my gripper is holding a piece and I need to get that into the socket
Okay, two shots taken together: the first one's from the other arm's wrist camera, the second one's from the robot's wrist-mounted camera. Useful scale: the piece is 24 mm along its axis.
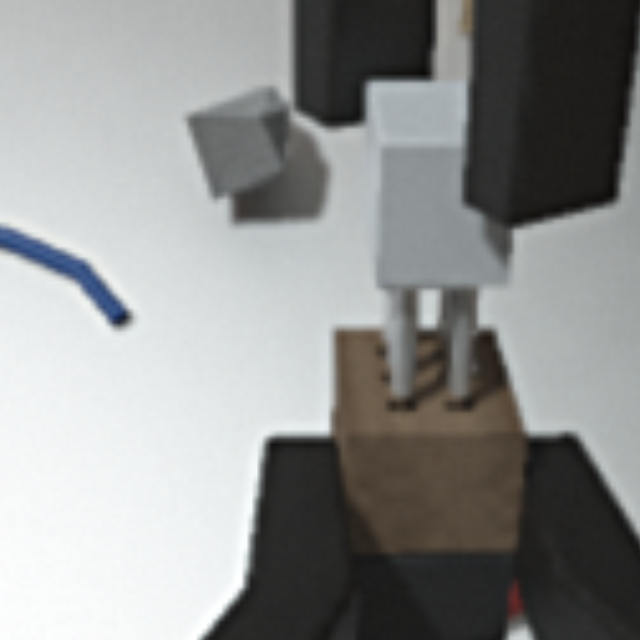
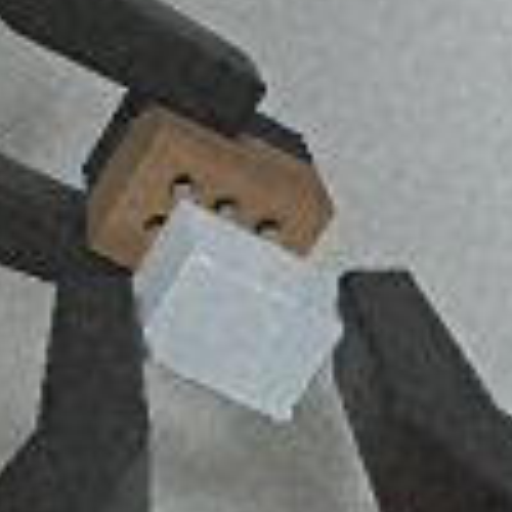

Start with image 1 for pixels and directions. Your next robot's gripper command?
It's lined up and straight, so push it straight in.

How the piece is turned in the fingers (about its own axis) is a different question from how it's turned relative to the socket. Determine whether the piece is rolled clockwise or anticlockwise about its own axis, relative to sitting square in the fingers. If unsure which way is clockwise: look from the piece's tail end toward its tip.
Clockwise
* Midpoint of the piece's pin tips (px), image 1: (426, 363)
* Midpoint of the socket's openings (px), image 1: (425, 377)
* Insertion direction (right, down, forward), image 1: [-0.01, 0.93, 0.37]
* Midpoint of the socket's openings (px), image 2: (212, 230)
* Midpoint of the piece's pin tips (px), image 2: (213, 235)
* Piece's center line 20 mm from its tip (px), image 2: (235, 321)
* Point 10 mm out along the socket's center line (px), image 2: (223, 270)
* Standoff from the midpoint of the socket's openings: 1.4 mm
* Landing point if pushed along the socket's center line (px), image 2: (212, 229)
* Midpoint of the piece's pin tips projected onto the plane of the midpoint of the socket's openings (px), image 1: (425, 377)
